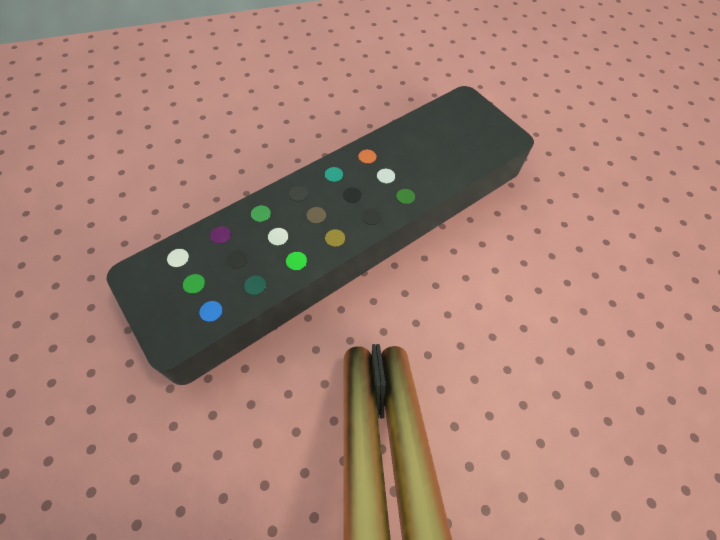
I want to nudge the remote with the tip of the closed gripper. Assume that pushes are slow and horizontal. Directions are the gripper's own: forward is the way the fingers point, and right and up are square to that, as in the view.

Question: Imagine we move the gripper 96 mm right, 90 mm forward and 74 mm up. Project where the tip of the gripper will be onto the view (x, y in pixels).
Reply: (573, 112)

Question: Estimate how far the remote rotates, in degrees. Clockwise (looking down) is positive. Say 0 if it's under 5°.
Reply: 0
